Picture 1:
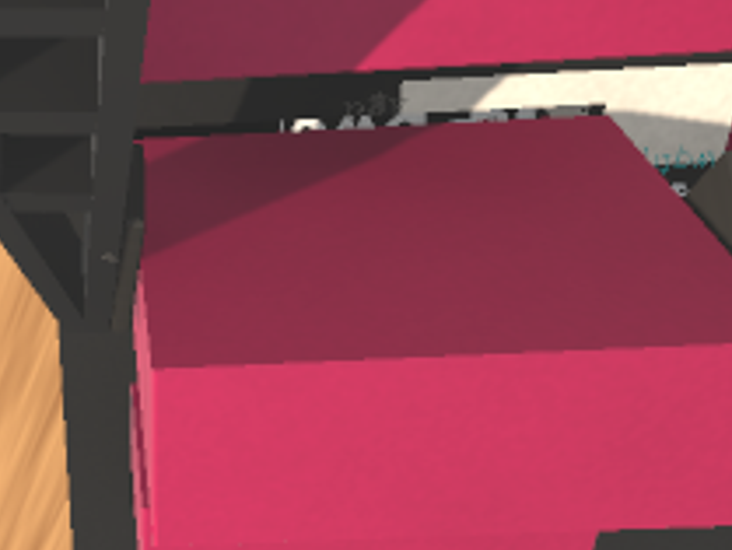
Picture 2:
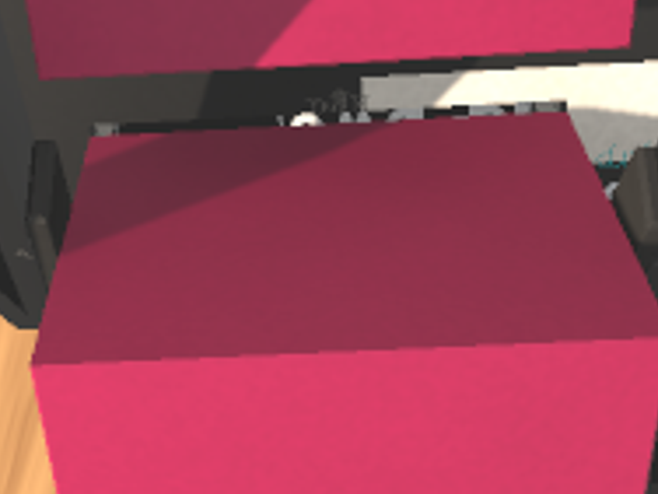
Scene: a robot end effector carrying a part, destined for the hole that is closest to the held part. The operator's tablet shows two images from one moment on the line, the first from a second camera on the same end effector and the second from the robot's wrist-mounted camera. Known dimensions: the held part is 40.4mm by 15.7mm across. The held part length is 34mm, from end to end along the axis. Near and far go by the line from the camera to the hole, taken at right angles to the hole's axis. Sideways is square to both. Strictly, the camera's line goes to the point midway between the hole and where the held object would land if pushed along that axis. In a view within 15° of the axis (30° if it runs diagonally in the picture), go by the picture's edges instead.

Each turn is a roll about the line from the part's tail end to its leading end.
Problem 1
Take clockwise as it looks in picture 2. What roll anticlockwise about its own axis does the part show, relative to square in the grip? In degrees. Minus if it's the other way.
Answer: 4
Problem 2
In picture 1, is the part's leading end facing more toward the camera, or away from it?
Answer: Away
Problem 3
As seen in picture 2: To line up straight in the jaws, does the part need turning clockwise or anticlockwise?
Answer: Clockwise
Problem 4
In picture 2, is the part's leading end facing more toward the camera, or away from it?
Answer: Away
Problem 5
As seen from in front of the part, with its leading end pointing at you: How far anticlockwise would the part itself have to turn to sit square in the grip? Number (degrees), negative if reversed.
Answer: 4
